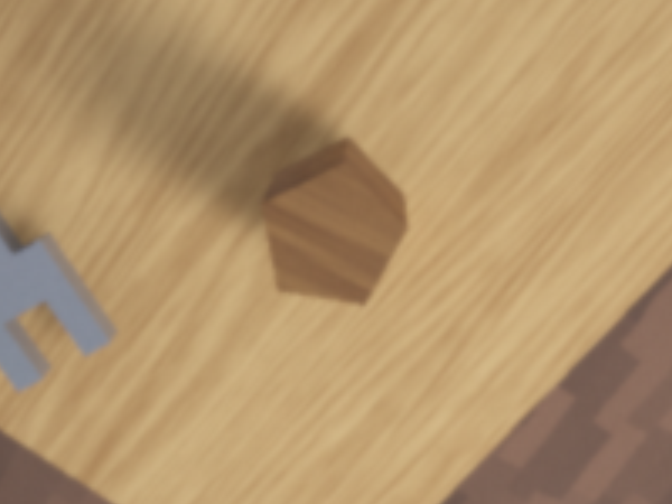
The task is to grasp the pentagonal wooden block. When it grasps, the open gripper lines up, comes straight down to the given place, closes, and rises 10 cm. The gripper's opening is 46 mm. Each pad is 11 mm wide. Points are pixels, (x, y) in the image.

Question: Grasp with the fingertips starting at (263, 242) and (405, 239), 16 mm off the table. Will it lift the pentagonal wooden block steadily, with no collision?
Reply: Yes
